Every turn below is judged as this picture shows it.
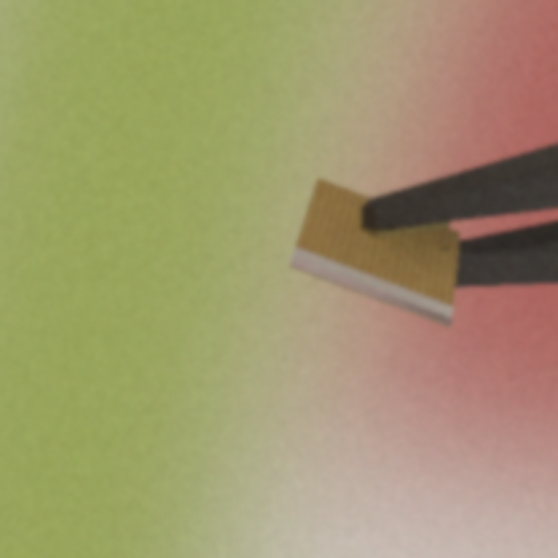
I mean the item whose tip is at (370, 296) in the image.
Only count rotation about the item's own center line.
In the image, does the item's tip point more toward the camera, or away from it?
toward
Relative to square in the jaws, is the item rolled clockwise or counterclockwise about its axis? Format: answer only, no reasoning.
clockwise
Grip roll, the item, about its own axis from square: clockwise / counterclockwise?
clockwise
